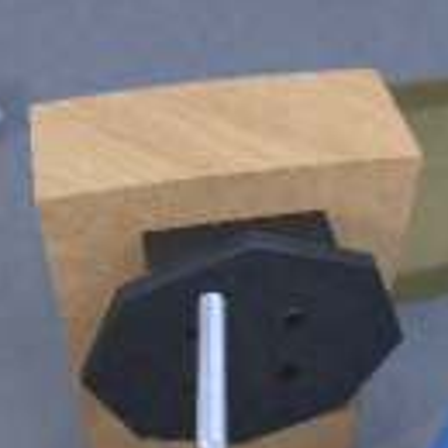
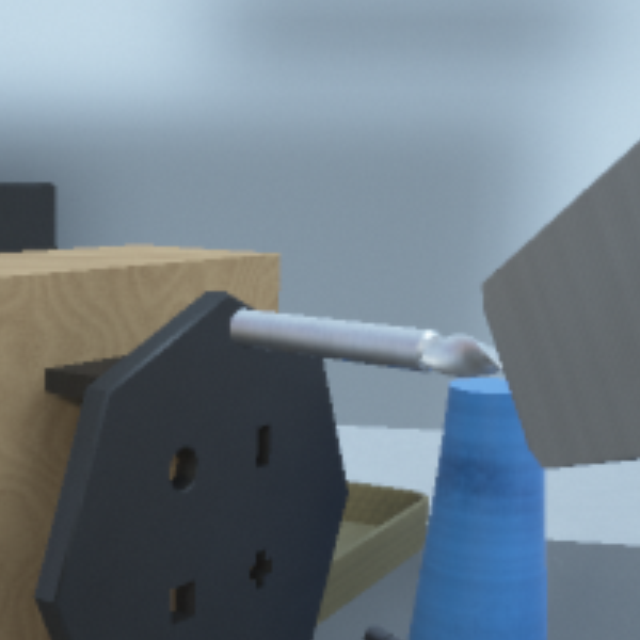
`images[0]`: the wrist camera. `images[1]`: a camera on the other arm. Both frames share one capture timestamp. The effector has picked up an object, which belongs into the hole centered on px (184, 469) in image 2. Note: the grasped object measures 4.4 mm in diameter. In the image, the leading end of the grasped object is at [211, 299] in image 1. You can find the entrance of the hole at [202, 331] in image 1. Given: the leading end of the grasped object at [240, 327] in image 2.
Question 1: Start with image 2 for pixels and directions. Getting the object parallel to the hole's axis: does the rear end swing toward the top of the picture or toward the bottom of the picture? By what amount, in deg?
up, 2°
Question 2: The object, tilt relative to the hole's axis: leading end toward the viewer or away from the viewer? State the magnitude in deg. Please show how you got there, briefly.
If it were straight, the object would be seen about 55° from end-on
It's seen about 44° from end-on
Its rear end leans 55 - 44 = 11° toward the viewer, so its leading end points away from the viewer
Answer: away, 11°
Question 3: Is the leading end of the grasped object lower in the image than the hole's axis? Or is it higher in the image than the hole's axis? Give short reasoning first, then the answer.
Leading end at [240, 327], hole at [184, 469]
Gap along the axis ≈ 8.3 mm
Pushed straight in, it lands at [186, 321]
Its miss has a component of 146.3 px toward the top of the picture
Scale that way ≈ 7.95 px/mm
Offset = 146.3 / 7.95 = 18.4 mm
Answer: higher
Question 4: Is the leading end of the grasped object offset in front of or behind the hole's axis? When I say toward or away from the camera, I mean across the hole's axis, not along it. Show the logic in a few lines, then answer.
Image 2: leading end at [240, 327], hole at [184, 469]
Image 1: leading end at [211, 299], hole at [202, 331]
Let g be the gap along the axis, d the offset away from image 2's camera, and s the offset downward in image 2
s ≈ -18.4 mm
In image 2 it looks 3.5 mm out along the axis: 0.8 g + 0.6 d + 0.04 s = 3.5
In image 1 it looks 2.7 mm across the axis (right is positive): 0.94 d - 0.35 s = 2.7
Solving: g = 8.3 mm, d = -4.0 mm
Answer: in front
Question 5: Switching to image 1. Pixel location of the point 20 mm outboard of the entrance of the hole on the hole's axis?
[222, 420]
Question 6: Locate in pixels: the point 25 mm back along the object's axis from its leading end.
[211, 427]
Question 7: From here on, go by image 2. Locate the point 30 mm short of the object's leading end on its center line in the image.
[440, 353]
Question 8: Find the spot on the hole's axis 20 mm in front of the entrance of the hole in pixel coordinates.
[315, 494]
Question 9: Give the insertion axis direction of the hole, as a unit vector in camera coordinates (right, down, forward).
[-0.80, -0.18, 0.56]
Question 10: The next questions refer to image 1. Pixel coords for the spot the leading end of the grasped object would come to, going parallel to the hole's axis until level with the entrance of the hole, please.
[202, 263]
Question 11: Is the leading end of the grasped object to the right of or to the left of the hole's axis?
right
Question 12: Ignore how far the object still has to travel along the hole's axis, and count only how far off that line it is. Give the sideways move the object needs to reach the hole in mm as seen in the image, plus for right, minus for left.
-2.9 mm
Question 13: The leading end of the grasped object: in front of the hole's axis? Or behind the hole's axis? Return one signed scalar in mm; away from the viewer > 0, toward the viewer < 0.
-18.6
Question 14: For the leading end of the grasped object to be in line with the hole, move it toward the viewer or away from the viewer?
away
